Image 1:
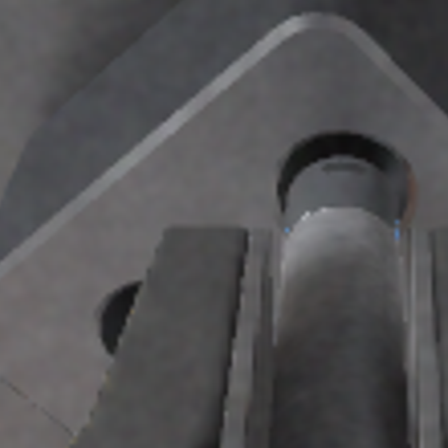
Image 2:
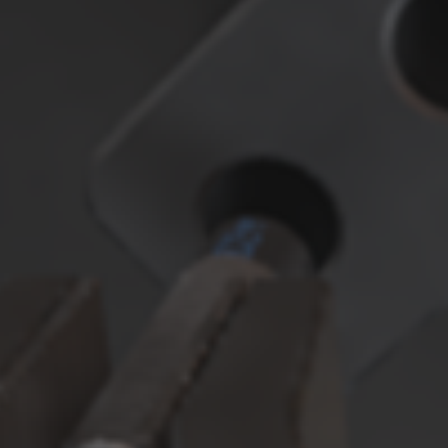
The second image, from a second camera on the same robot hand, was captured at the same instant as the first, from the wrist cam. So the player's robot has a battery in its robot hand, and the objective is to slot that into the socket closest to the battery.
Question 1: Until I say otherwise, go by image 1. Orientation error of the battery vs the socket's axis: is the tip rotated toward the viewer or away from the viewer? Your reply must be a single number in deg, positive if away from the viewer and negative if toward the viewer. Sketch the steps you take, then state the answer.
Tip at (341, 203)
30 mm back along its center line: (340, 403)
If it were straight, that would be at (334, 403)
The difference has a component of 0.1 px toward the viewer
At about 10.23 px/mm, that's 0.1 / 10.23 = 0.0 mm
Its rear end leans asin(0.0 / 30) = 0° that way
=> 0
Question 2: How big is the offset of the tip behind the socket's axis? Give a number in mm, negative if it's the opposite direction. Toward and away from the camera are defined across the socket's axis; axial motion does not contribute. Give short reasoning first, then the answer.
Image 1: tip at (341, 203), socket at (343, 195)
Image 2: tip at (258, 268), socket at (268, 227)
Let g be the gap along the axis, d the offset away from image 1's camera, and s the offset to the right in image 1
s ≈ -0.1 mm
In image 1 it looks 0.7 mm out along the axis: 0.51 g + 0.86 d = 0.7
In image 2 it looks 3.7 mm out along the axis: 0.43 g - 0.77 d + 0.48 s = 3.7
Solving: g = 4.9 mm, d = -2.1 mm
=> -2.1
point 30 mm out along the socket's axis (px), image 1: (336, 385)
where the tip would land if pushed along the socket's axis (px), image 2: (270, 248)
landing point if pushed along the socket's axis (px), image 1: (342, 177)
